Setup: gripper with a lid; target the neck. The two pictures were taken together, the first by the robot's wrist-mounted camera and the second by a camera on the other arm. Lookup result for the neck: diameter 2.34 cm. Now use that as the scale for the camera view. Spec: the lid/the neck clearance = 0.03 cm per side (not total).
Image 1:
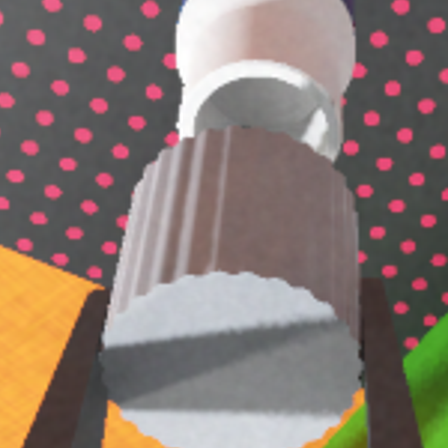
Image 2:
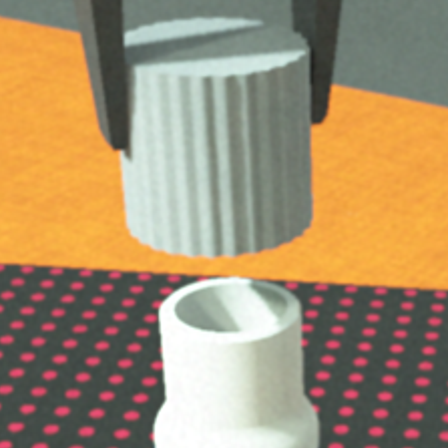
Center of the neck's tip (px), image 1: (260, 134)
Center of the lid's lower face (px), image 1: (245, 220)
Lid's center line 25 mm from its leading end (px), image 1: (234, 351)
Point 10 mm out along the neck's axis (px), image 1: (258, 174)
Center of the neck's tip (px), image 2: (230, 307)
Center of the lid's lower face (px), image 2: (221, 219)
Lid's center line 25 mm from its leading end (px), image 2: (211, 67)
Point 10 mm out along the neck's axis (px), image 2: (227, 253)
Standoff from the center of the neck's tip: 17.2 mm
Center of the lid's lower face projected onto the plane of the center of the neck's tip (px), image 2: (226, 314)
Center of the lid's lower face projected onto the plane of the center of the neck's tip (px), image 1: (250, 148)
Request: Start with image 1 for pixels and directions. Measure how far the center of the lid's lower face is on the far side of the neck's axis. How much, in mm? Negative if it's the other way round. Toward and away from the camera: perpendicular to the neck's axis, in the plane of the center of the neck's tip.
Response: 2.5
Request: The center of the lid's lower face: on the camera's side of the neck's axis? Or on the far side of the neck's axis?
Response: Far side
